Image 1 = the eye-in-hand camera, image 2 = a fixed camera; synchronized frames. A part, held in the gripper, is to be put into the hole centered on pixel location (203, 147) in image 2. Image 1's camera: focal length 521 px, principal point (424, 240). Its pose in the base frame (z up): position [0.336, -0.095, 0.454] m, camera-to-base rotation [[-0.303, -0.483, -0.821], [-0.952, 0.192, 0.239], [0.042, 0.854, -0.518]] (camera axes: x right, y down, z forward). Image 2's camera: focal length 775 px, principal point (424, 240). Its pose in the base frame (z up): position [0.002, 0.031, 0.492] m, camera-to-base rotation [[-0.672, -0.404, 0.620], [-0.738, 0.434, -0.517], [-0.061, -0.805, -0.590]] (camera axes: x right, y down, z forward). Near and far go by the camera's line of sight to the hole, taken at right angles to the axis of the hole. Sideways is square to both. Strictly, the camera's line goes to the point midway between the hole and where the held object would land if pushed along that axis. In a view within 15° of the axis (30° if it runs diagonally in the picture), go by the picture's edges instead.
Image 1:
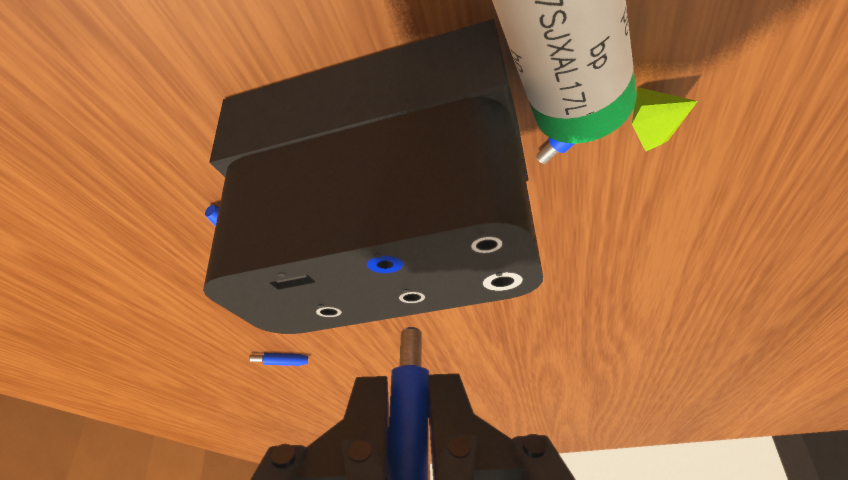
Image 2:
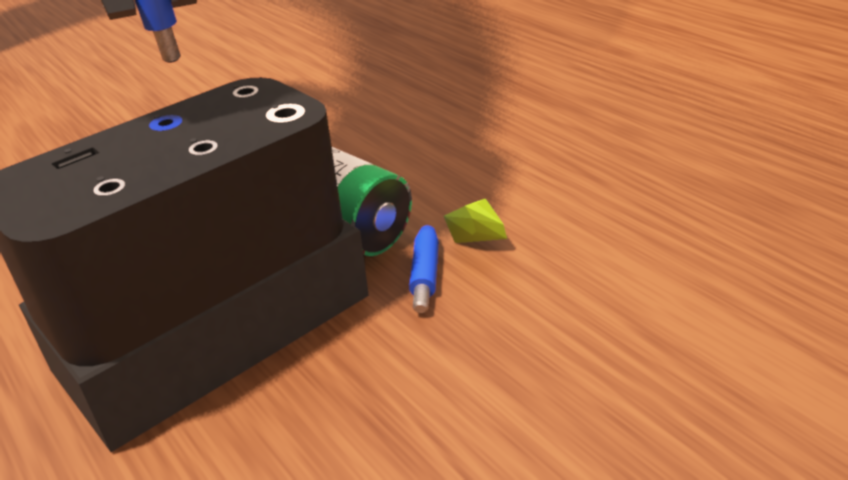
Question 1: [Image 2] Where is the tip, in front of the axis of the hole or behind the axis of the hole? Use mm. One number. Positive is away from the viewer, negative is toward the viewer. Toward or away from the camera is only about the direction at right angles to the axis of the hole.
21.4
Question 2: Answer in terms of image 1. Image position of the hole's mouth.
(412, 297)
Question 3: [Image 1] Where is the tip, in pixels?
(411, 329)
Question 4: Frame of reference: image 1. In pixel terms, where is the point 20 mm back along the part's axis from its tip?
(409, 408)
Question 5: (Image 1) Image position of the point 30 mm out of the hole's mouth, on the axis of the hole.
(415, 394)
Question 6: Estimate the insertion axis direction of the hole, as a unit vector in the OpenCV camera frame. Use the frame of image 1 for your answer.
[-0.04, -0.85, 0.52]
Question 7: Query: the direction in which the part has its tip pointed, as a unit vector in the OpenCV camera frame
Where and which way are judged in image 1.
[0.02, -0.85, 0.52]
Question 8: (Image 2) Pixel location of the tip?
(172, 60)
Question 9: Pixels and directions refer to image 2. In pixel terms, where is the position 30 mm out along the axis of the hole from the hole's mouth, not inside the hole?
(177, 49)
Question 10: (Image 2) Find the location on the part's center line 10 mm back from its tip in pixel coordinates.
(161, 27)
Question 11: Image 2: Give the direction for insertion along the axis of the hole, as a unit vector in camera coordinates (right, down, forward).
[0.06, 0.80, 0.59]
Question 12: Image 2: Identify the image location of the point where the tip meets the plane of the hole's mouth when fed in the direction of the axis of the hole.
(188, 118)
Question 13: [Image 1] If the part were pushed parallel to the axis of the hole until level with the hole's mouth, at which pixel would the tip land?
(409, 264)
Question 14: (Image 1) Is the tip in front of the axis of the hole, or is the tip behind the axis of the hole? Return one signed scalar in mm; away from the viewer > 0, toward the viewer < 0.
-21.5
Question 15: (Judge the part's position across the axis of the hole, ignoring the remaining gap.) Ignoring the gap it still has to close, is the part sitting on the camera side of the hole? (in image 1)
Yes
